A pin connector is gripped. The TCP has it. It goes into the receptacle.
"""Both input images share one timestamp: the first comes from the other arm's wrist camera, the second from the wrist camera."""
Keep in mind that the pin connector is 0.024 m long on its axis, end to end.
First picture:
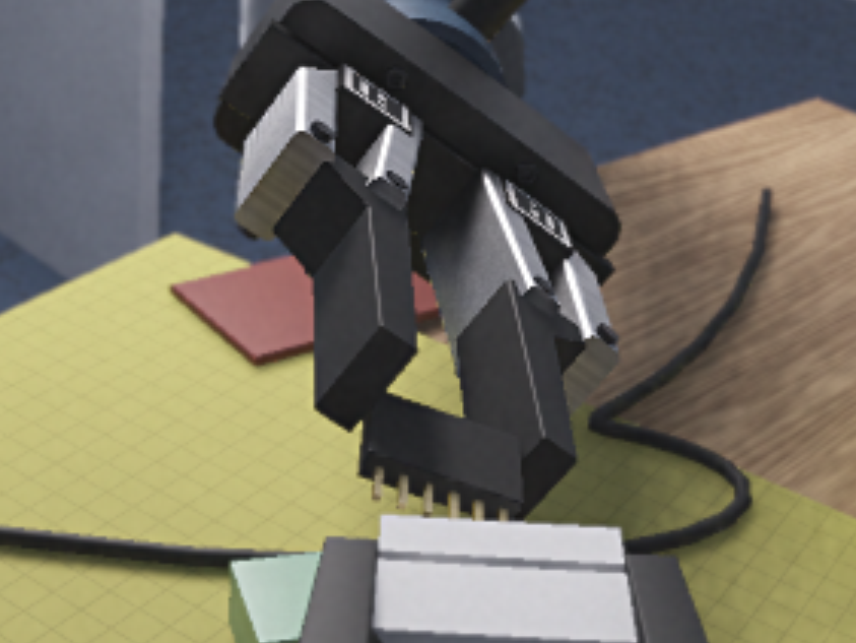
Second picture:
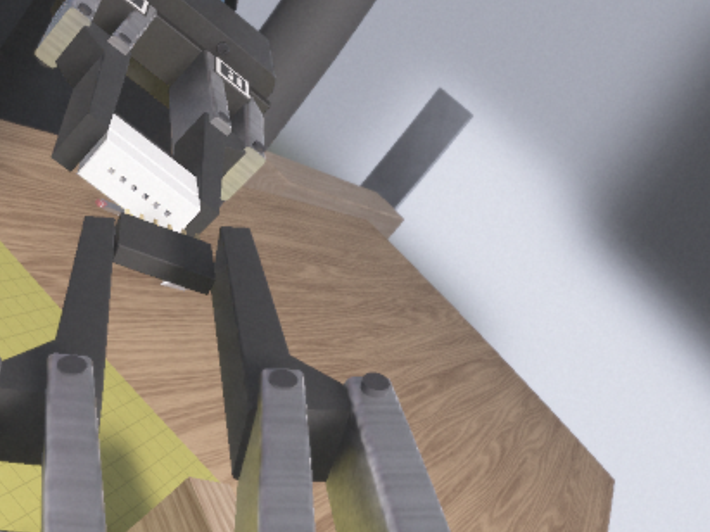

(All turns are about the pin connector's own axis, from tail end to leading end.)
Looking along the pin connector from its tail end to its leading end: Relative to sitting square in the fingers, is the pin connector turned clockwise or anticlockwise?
clockwise
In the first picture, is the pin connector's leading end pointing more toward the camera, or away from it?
toward
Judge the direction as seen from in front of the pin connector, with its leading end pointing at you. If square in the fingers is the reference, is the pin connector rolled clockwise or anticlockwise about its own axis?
anticlockwise
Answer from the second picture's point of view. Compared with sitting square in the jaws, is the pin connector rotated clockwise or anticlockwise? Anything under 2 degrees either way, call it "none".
clockwise
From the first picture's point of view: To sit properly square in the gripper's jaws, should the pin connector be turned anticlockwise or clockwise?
clockwise
